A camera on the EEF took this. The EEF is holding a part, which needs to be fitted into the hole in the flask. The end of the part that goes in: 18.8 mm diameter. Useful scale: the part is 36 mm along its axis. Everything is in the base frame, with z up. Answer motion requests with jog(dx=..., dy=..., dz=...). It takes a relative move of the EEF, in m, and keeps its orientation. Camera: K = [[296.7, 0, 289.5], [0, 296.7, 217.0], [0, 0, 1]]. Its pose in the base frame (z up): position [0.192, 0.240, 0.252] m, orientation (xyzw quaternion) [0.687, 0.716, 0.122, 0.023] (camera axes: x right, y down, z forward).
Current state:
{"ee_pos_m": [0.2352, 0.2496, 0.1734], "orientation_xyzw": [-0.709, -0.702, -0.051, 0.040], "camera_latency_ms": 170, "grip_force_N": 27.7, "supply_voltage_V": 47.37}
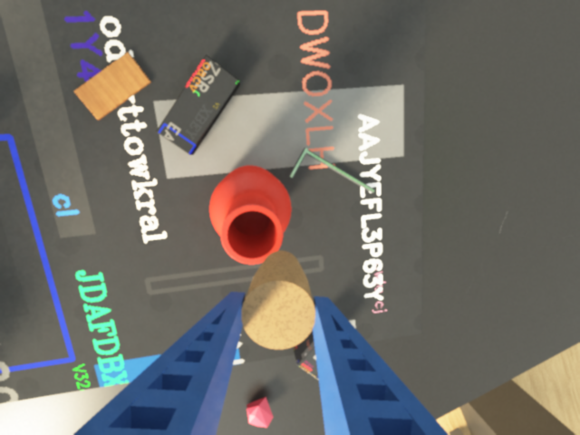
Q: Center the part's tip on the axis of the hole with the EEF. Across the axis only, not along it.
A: jog(dx=-0.0112, dy=-0.0112, dz=0.0000)
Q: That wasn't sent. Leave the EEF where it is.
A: jog(dx=0.0000, dy=0.0000, dz=0.0000)
